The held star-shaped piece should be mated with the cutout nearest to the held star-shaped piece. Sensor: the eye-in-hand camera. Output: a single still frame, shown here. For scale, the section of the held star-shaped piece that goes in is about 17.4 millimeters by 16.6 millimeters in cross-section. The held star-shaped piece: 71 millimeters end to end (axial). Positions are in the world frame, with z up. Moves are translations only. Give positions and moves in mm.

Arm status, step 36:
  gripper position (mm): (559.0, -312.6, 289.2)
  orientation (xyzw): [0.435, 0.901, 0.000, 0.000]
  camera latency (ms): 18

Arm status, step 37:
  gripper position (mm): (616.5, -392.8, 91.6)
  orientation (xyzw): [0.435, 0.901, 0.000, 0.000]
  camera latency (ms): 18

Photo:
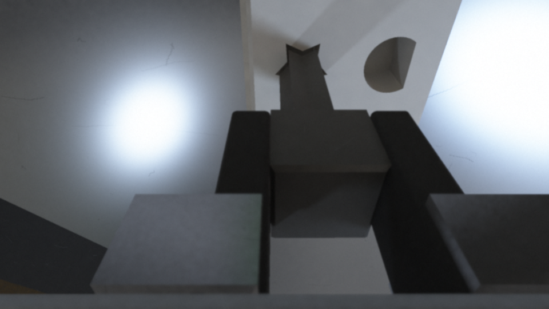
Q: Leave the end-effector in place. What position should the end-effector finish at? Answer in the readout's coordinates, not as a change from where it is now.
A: (616.5, -392.8, 91.6)
